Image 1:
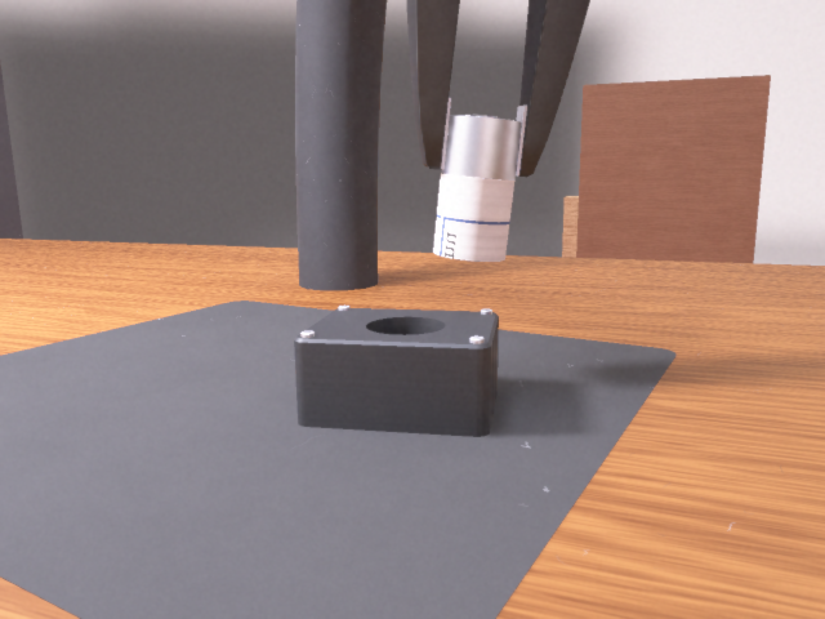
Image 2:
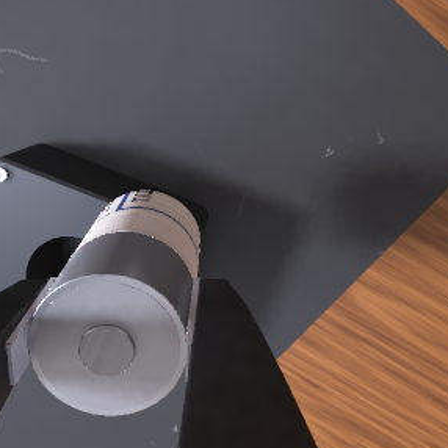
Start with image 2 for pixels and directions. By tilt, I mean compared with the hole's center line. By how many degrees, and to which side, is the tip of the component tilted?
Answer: 5° to the left
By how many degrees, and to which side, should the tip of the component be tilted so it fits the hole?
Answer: 5° to the right
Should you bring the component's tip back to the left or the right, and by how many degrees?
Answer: The right, 5°
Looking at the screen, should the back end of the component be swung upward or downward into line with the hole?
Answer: upward
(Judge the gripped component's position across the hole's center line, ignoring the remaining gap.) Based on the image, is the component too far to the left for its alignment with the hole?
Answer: No
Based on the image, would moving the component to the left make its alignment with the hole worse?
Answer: No
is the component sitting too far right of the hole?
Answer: yes
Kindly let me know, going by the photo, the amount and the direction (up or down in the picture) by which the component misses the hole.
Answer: Up, 24.0 mm
